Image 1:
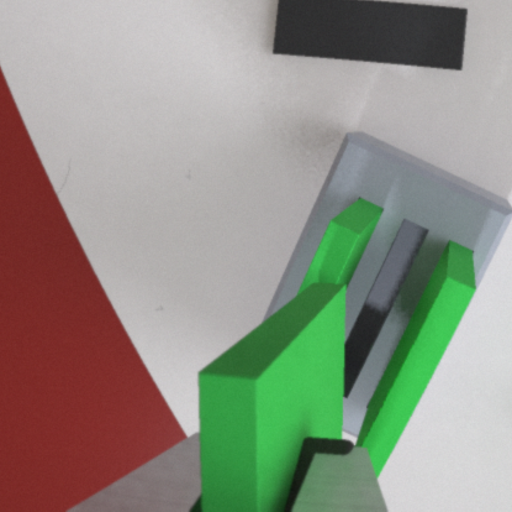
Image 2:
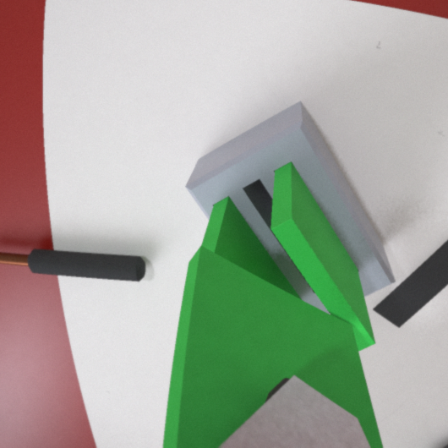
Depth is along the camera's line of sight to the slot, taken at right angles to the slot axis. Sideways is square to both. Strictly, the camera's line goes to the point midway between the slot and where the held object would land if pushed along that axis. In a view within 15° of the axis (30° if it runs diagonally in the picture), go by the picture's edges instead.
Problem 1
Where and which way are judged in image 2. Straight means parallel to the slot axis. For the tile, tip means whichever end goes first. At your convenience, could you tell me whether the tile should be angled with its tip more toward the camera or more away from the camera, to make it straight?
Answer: Away
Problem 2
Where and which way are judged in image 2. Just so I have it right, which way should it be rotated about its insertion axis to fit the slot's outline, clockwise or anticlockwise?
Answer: Clockwise
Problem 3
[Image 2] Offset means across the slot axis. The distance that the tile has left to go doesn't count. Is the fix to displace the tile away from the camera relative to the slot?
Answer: Yes
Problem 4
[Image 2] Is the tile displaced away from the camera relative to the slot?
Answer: No
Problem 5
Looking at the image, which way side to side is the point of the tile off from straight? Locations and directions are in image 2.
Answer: Left
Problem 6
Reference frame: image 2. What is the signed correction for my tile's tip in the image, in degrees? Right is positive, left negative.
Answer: 3°
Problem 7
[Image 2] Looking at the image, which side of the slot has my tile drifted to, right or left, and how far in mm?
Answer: Left, 4 mm
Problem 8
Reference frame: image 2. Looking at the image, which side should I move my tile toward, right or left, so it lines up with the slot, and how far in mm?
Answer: Right, 4 mm
